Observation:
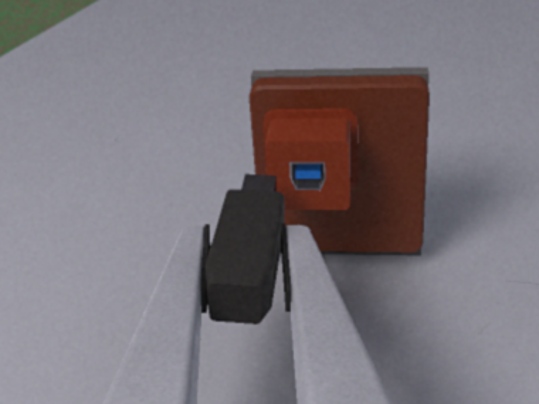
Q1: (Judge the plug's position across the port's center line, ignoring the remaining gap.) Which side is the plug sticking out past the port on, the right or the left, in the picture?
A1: left

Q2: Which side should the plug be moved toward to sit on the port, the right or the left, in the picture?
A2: right

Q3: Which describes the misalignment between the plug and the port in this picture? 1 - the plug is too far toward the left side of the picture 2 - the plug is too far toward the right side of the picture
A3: 1

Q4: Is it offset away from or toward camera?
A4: Away
